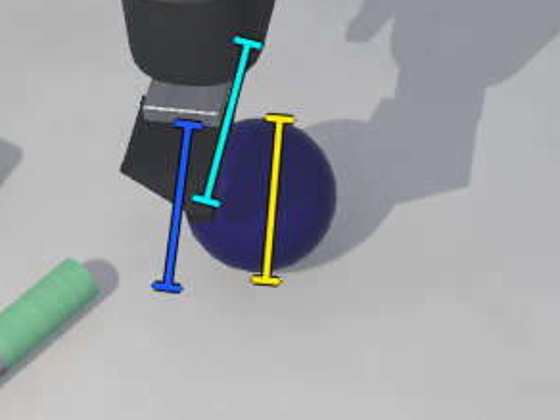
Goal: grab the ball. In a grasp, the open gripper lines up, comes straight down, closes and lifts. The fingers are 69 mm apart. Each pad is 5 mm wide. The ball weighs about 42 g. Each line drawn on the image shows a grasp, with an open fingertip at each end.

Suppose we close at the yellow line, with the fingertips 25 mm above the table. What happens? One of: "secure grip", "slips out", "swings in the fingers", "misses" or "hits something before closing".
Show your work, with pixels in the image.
Open fingertips: [265, 280] and [279, 118]
Way in: clear.
The fingers overlap it by 26 mm from their tips.
Width at the pads: 50 mm
Once gripped, the pads press on it head-on.
Weight: about 42 g
Center of mass: [259, 194], 4 mm horizontally from the middle of where it's gripped
The pads can hold that.
Answer: secure grip
